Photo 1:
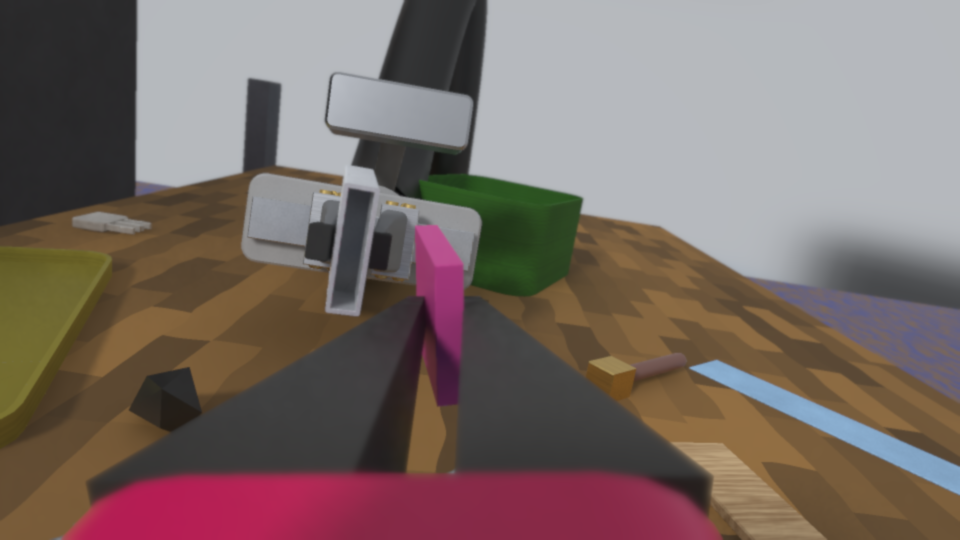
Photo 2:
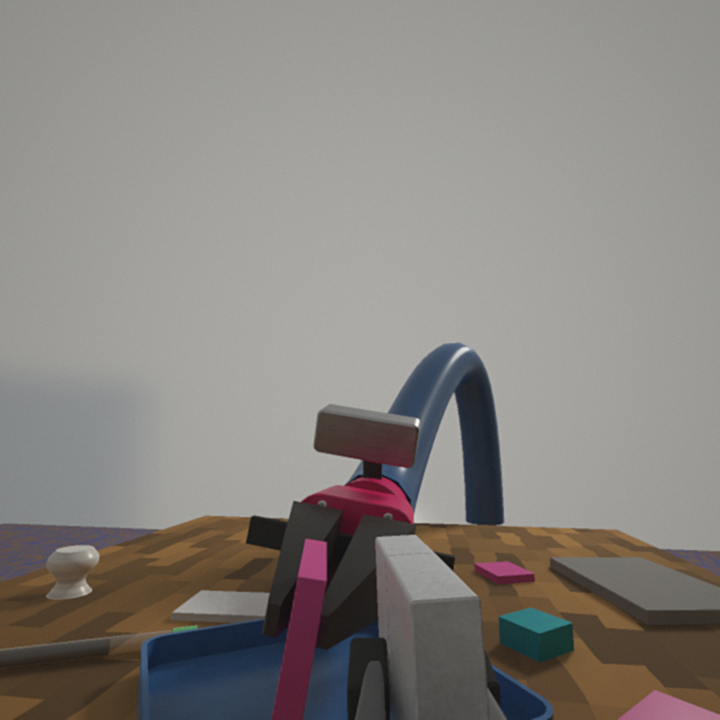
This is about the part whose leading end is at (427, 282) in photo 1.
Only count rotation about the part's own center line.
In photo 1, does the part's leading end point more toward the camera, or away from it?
away
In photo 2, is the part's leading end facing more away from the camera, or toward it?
toward
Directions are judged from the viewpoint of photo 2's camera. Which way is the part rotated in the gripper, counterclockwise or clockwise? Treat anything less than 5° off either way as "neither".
neither
